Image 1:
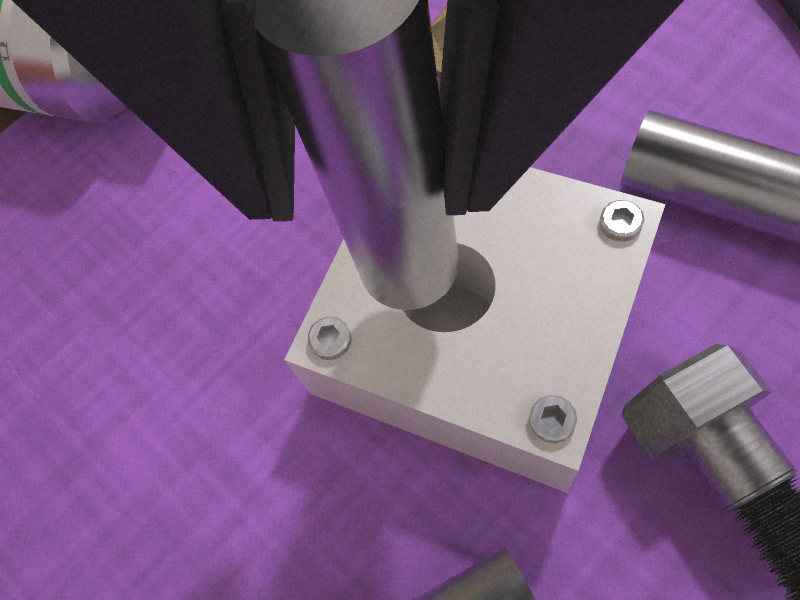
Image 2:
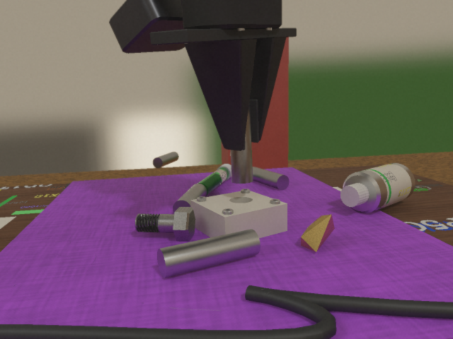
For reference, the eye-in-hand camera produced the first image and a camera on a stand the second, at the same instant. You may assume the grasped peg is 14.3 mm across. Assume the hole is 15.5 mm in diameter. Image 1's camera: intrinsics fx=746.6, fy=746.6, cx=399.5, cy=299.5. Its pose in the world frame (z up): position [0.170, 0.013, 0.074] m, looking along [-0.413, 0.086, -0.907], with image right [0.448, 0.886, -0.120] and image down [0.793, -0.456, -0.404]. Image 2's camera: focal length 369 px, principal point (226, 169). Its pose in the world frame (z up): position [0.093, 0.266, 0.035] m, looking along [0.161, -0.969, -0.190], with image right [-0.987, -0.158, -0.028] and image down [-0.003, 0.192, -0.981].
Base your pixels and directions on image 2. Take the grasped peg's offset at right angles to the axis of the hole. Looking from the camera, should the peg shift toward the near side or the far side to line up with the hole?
Near side
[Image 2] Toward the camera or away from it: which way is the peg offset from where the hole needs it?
Away
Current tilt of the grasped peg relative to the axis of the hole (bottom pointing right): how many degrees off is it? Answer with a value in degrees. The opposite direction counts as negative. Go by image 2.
1.5
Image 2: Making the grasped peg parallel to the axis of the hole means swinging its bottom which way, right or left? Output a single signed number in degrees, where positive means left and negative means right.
1.5
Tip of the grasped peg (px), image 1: (408, 263)
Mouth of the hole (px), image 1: (445, 286)
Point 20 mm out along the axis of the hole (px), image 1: (435, 222)
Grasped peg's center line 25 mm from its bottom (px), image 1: (383, 169)
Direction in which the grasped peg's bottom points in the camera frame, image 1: [0.12, 0.37, 0.92]
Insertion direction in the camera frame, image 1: [0.12, 0.40, 0.91]
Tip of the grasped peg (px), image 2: (242, 181)
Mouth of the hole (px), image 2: (241, 199)
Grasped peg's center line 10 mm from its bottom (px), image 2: (241, 166)
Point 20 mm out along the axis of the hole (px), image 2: (240, 170)
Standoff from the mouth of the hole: 11.6 mm
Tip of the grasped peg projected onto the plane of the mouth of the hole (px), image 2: (242, 198)
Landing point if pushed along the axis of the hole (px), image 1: (416, 296)
